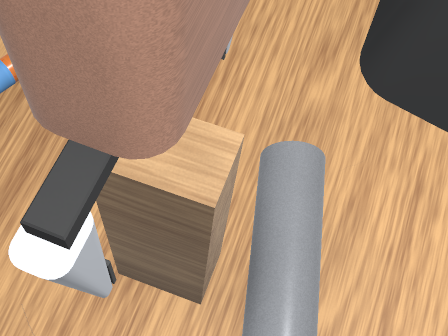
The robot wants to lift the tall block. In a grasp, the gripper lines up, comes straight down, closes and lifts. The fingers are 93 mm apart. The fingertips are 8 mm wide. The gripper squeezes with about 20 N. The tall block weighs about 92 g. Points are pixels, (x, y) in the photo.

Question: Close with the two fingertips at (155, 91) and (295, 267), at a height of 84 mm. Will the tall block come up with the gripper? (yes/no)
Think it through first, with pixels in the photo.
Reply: Way in: clear.
The fingers overlap it by 28 mm from their tips.
They meet a corner or a slope.
That's too steep for friction to hold.
Answer: no
